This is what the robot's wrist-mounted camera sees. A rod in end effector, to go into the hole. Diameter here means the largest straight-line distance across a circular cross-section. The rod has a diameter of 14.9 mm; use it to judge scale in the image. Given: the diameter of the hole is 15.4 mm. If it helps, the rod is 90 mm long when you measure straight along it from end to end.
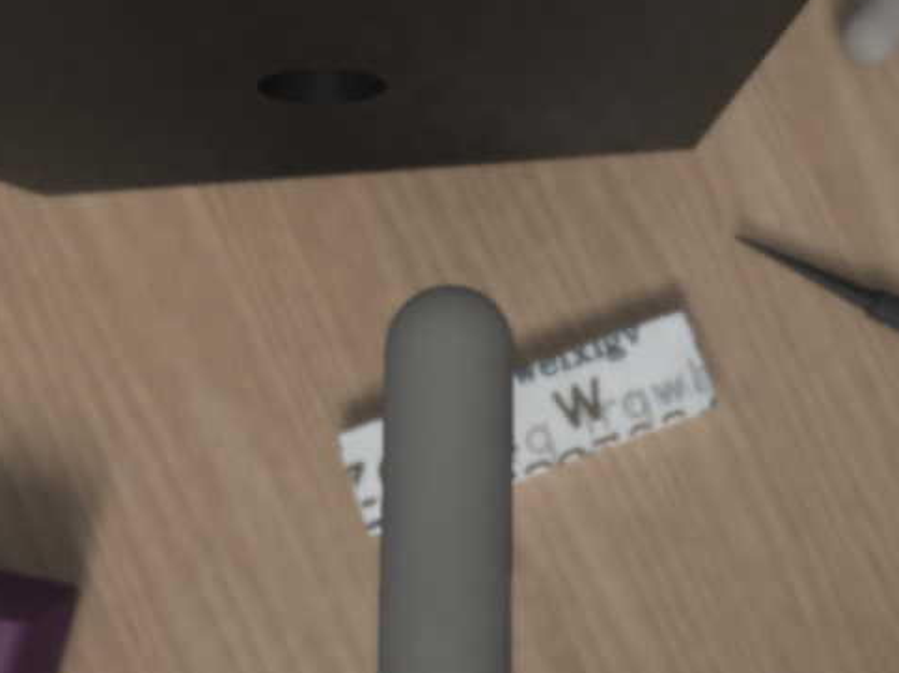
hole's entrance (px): (322, 87)
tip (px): (450, 285)
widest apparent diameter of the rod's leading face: 26 px
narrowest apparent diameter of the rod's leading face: 2 px
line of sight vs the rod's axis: 85 deg
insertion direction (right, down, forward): [-0.08, -0.99, 0.09]
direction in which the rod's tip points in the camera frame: [0.00, -1.00, 0.10]
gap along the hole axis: 26 mm
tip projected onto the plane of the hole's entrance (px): (435, 70)

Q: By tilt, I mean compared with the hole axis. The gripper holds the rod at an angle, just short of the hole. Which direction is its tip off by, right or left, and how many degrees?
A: Right, 5 degrees

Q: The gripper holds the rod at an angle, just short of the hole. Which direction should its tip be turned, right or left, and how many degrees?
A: Left, 5 degrees

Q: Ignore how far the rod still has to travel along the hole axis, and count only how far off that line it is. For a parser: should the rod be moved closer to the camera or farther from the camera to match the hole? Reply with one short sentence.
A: It should be moved farther from the camera.

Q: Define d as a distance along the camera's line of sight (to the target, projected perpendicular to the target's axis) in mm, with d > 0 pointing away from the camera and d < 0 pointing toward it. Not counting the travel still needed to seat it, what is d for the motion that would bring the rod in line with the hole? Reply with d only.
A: 6
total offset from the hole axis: 15 mm
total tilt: 5 deg
